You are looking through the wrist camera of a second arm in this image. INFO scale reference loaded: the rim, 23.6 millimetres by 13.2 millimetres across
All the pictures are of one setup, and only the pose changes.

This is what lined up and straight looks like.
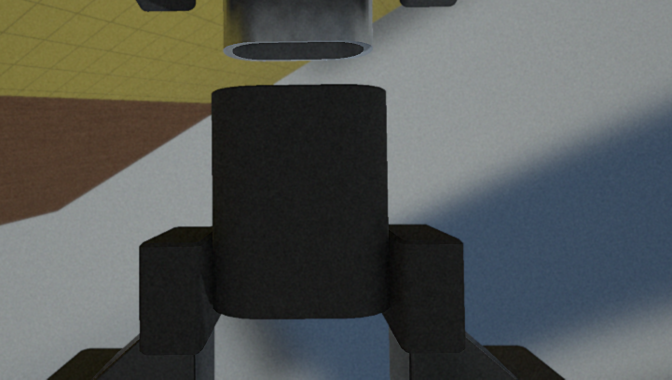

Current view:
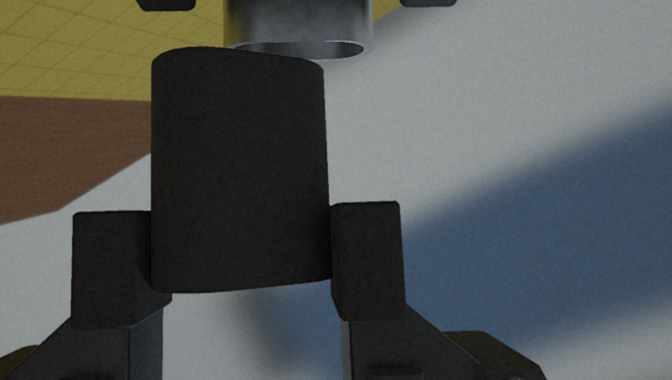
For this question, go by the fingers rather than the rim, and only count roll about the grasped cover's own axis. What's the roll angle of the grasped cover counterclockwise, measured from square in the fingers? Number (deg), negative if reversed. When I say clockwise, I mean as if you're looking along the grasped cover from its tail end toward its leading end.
-28
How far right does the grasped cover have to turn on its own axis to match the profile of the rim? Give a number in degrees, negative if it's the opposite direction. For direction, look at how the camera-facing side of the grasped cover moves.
-28
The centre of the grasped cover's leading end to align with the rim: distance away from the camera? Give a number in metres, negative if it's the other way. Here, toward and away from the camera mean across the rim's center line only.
-0.0005
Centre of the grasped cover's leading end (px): (240, 68)
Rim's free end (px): (297, 51)
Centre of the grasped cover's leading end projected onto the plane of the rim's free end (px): (240, 52)
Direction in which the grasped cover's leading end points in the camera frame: [-0.03, -0.99, 0.13]

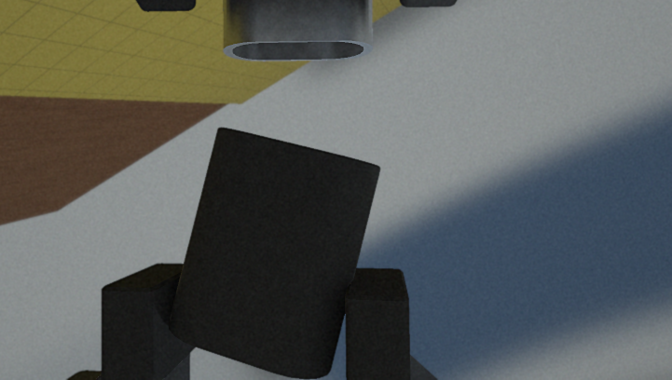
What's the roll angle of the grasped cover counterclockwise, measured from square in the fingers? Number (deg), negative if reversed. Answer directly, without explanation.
0
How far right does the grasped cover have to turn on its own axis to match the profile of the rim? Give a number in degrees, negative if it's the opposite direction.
9
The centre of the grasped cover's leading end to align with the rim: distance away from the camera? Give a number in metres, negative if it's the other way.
-0.0031
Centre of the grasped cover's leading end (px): (299, 146)
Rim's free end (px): (297, 51)
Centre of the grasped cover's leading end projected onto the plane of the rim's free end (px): (298, 56)
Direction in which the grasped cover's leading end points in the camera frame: [0.24, -0.97, 0.02]

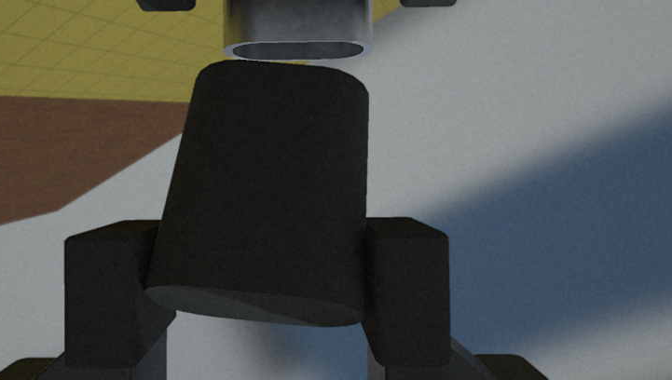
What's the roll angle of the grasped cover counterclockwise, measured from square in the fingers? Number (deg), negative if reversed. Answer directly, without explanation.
-1
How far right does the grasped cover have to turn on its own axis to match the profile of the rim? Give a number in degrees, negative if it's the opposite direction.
0
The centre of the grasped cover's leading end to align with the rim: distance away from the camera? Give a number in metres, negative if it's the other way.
0.0000
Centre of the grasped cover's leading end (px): (282, 96)
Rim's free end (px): (297, 51)
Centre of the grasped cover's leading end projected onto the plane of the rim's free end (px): (281, 51)
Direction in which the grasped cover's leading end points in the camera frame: [0.10, -0.87, 0.49]

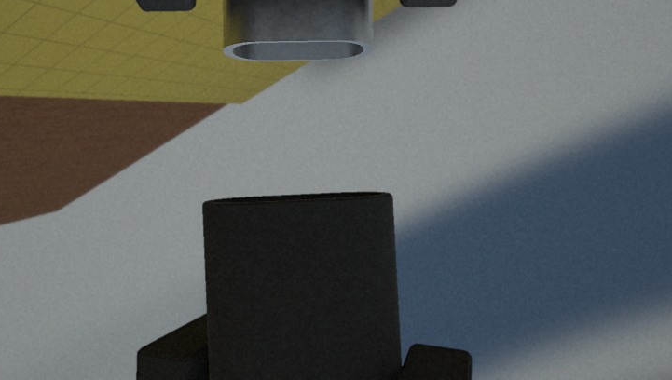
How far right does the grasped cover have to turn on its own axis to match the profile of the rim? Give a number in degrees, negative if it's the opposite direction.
-2
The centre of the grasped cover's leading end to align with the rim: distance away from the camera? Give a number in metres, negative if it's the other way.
0.0058
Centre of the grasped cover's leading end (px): (297, 196)
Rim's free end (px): (297, 51)
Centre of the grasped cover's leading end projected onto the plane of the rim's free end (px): (295, 42)
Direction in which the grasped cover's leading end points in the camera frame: [-0.05, -1.00, 0.03]

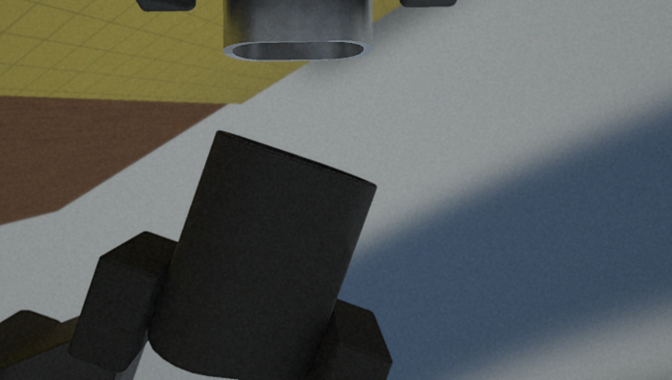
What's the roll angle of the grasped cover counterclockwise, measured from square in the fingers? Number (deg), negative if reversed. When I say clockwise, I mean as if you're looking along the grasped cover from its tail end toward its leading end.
-25
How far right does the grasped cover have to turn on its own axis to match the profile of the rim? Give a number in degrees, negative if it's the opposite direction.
-25
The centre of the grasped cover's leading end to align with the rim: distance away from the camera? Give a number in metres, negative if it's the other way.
-0.0004
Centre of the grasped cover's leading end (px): (299, 157)
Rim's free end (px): (297, 51)
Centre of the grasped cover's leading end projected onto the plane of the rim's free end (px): (298, 52)
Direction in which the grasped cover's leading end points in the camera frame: [0.33, -0.94, -0.04]

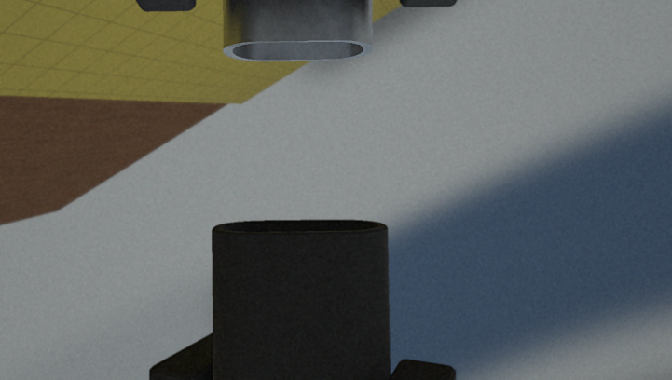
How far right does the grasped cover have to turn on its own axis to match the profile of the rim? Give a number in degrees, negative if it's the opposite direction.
0
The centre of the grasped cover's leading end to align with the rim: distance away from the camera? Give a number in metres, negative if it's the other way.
0.0000
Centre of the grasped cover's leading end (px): (299, 225)
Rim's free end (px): (297, 51)
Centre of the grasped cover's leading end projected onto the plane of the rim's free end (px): (297, 51)
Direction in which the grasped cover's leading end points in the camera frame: [-0.01, -1.00, 0.02]

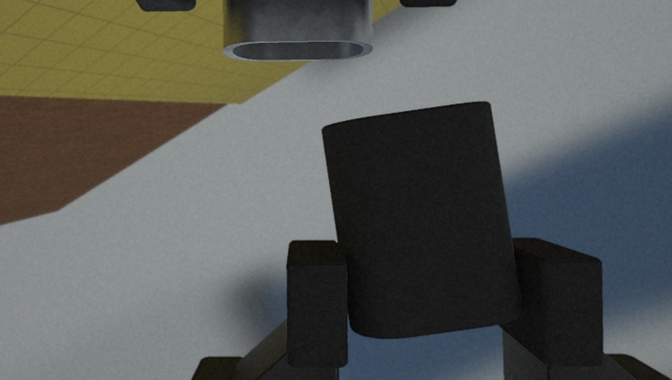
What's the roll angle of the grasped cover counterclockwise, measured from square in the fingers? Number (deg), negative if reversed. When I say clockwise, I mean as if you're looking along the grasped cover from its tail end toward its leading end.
0
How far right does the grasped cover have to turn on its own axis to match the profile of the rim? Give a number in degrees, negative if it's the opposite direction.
0
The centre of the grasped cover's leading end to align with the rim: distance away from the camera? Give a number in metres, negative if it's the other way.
-0.0055
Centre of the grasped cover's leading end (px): (403, 115)
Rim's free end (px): (297, 51)
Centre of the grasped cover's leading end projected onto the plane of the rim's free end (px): (402, 55)
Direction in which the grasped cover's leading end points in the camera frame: [-0.14, -0.99, 0.03]
